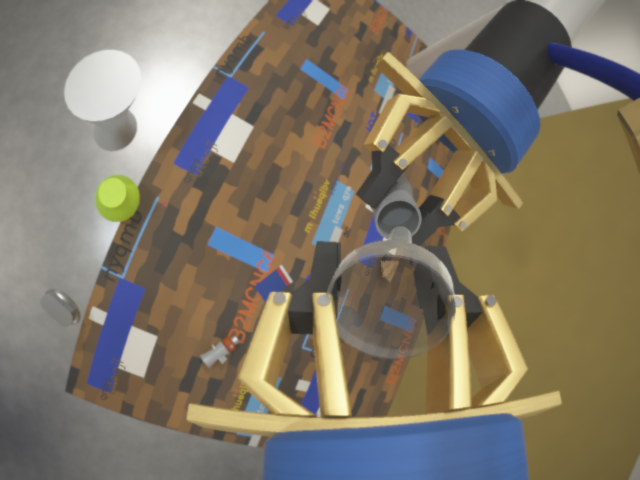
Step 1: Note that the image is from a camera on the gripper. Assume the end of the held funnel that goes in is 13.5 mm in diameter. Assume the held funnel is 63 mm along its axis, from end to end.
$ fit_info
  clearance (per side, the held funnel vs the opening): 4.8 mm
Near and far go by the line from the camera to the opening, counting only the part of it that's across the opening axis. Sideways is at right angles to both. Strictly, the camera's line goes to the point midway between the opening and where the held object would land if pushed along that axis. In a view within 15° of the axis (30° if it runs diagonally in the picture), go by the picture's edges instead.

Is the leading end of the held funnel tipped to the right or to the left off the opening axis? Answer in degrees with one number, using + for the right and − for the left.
10
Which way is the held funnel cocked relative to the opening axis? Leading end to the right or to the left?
Right
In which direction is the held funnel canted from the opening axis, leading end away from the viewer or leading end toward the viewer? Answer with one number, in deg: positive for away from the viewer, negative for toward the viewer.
6
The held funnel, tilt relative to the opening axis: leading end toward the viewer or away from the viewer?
Away
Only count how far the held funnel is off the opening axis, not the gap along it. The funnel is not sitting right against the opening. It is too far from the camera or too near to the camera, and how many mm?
Too far from the camera, by 1.6 mm.
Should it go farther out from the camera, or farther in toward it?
Farther in toward the camera, 1.6 mm.
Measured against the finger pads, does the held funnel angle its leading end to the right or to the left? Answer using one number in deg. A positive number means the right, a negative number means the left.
16
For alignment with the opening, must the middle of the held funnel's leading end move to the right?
Yes
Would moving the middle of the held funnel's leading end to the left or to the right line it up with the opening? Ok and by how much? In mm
1.4 mm right
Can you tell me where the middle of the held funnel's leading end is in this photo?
[400, 236]
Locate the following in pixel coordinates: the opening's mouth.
[398, 220]
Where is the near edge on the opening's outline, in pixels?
[392, 201]
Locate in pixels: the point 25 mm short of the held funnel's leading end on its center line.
[397, 259]
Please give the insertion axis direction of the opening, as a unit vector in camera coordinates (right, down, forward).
[0.09, -0.46, 0.88]
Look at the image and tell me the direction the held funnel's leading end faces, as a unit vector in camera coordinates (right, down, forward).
[0.28, -0.42, 0.86]
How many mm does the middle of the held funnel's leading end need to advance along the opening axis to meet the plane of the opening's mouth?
15.0 mm
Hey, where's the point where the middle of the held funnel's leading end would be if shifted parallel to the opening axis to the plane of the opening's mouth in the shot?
[396, 223]
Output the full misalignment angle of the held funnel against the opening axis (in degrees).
11
